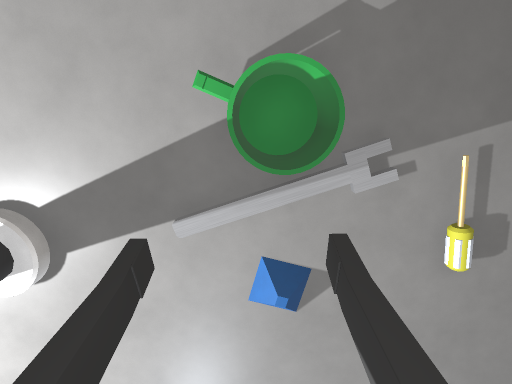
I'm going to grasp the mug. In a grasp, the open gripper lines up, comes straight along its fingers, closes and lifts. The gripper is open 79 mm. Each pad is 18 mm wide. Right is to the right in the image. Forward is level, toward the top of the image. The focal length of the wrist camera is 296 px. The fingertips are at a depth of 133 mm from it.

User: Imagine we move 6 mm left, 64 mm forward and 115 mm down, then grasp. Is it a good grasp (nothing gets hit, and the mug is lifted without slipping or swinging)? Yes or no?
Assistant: Yes

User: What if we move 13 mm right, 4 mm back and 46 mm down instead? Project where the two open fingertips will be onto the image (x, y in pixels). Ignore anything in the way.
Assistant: [199, 225] and [330, 222]

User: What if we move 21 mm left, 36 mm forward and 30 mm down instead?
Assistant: [124, 163] and [276, 159]

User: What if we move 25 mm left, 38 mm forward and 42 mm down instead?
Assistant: [126, 155] and [269, 151]

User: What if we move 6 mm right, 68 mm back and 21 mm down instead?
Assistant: [183, 344] and [321, 342]

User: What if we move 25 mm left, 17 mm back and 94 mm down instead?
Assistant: [162, 217] and [265, 214]

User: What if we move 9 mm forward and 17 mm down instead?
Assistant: [161, 220] and [320, 216]

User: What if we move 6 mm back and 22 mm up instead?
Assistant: [132, 293] and [339, 288]

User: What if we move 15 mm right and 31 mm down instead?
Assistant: [198, 227] and [342, 224]
